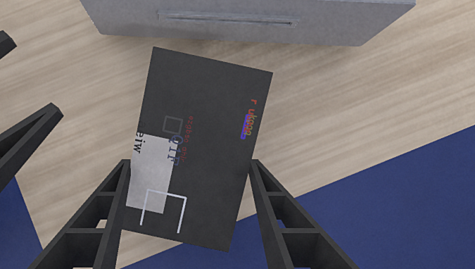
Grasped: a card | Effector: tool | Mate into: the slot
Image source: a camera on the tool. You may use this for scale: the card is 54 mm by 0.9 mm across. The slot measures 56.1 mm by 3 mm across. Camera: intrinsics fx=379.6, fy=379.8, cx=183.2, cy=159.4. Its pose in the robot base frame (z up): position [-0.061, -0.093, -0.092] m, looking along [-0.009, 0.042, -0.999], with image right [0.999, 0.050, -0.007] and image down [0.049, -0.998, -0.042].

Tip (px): (213, 59)
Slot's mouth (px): (227, 21)
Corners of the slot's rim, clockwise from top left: (165, 17), (291, 22), (289, 25), (165, 19)
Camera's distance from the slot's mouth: 18.3 cm
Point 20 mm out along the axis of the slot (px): (225, 65)
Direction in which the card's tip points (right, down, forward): [0.21, -0.96, -0.17]
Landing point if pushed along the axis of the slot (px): (215, 17)
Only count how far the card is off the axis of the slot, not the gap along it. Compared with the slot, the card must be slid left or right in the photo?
Right
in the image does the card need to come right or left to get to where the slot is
right
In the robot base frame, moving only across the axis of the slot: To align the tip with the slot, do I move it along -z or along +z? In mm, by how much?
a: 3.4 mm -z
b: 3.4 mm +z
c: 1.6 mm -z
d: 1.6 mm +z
a
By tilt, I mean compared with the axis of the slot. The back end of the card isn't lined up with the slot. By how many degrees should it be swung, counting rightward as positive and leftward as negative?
+10°
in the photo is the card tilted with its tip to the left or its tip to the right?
right
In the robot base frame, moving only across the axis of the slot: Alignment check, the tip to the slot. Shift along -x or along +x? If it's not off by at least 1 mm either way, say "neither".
+x
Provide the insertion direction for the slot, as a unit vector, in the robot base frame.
[0.00, 1.00, 0.00]
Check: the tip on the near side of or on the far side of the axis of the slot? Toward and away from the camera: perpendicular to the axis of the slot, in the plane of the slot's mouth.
Near side
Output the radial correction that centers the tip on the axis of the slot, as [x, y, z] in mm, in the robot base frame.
[5.9, 0.0, -3.4]
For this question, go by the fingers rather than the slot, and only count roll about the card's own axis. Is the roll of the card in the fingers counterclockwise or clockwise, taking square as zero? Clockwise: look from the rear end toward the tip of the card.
Counterclockwise
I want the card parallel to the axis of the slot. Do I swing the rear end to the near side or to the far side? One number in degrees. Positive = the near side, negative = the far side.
+12
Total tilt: 16°
